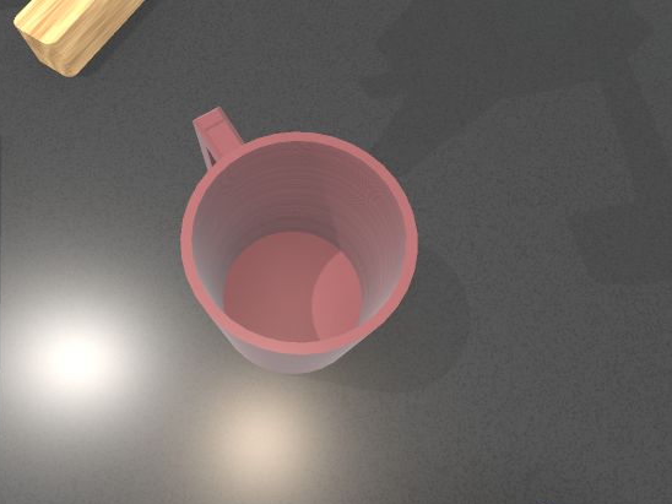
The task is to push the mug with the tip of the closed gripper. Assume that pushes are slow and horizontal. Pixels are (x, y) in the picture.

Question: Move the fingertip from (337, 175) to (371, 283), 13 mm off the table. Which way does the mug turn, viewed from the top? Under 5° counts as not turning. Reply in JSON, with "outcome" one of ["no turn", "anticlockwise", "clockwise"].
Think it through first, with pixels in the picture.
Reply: In the picture, it goes mostly down.
The center of mass is at (286, 266). Projected to the push's height, it's at (286, 280).
The push's line passes right of the center of mass.
Pushing down, right of the center of mass, turns it clockwise.
Answer: {"outcome": "clockwise"}
